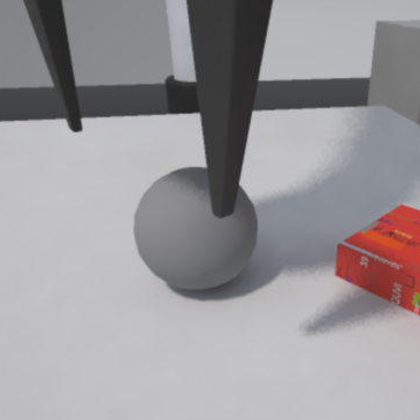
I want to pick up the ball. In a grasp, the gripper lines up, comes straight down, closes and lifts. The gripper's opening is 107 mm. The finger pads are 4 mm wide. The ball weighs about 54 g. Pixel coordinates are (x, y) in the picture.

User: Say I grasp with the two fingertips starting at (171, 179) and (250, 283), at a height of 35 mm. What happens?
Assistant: It's held firmly, and lifts cleanly.
